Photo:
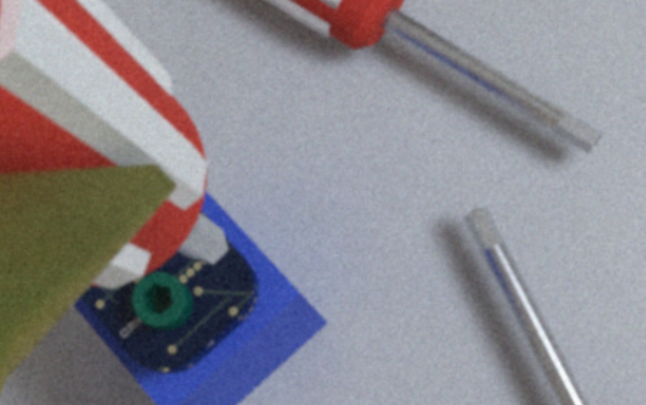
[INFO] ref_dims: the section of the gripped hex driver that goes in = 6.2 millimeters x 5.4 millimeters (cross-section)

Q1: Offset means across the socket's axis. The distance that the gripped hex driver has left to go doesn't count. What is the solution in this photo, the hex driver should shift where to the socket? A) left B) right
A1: A
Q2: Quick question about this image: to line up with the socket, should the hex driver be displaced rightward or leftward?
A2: It should be displaced leftward.
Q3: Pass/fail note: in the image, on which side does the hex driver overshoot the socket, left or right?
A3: Right
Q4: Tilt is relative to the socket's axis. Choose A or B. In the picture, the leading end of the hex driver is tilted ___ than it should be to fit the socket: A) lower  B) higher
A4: B
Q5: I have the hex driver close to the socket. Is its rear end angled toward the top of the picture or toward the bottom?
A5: Bottom
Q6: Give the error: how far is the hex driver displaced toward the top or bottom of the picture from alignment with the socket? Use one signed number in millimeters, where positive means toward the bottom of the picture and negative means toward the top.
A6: +1 mm
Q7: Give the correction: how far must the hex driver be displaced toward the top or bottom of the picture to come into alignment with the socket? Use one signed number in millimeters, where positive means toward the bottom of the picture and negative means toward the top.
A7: -1 mm
